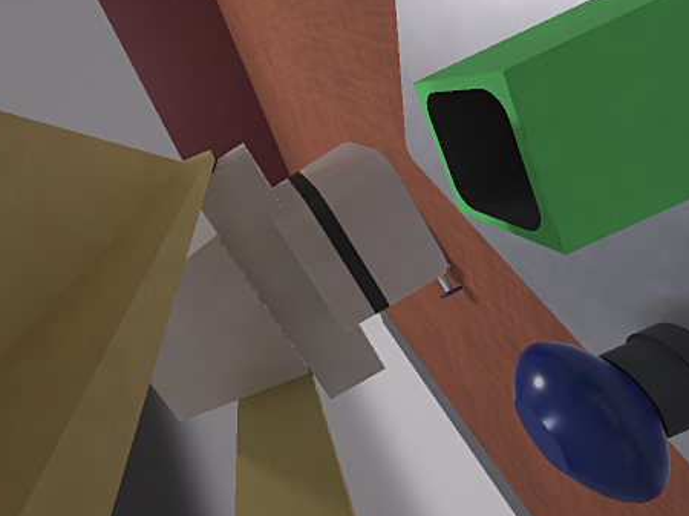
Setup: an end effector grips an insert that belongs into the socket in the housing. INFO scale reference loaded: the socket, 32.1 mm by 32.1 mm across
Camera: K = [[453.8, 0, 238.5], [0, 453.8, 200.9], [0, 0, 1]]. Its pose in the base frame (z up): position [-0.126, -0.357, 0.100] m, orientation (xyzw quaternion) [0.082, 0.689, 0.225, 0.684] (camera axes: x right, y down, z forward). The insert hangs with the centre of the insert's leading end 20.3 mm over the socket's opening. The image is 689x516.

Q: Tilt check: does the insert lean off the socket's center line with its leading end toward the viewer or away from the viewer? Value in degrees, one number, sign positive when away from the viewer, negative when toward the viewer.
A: -4
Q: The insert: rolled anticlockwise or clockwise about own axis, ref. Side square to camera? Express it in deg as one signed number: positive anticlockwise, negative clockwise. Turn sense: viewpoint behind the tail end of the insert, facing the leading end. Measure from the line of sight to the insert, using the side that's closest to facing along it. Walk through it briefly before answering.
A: Across its leading end, its midline runs from (362, 145) to (424, 251)
Square to the camera, that would run from (358, 147) to (432, 255)
So it's rolled about 21° clockwise
So: -21
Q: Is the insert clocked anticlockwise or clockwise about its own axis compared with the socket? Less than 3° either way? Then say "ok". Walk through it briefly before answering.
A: Across its leading end, its midline runs from (362, 145) to (424, 251)
Matched to the socket, that would run from (362, 145) to (424, 251)
So it's rolled about 0°
So: ok
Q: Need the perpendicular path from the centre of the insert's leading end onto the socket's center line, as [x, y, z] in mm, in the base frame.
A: [-1.1, -1.4, 0.0]
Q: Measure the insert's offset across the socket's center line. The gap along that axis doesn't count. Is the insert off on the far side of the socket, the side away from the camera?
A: Yes
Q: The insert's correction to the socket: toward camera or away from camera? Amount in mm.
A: Toward camera, 1.5 mm.
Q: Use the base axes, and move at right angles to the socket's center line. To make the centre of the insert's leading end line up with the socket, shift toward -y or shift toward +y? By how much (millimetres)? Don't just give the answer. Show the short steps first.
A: Move toward the bottom of the picture ≈ -1.0 mm, along [-0.33, 0.94, 0.00]
Move away from the viewer ≈ -1.5 mm, along [0.94, 0.33, 0.00]
y: -1.0 × 0.94 + -1.5 × 0.33 = -1.4 mm
So: -y, 1.4 mm
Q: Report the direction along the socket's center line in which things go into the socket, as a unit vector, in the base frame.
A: [0.00, 0.00, -1.00]
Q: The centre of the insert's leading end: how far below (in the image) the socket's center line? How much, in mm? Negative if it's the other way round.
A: 1.0
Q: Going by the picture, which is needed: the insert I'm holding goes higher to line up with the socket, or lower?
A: higher
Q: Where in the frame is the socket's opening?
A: (476, 157)
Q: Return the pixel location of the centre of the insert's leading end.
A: (394, 200)
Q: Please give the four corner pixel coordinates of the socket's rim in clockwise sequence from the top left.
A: (420, 93), (498, 86), (548, 238), (462, 205)
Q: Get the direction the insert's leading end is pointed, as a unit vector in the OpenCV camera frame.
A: [0.84, -0.53, -0.09]
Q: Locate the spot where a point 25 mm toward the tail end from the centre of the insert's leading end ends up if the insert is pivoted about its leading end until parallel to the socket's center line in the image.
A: (295, 245)
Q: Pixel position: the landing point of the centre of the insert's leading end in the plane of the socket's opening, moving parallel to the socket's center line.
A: (476, 162)
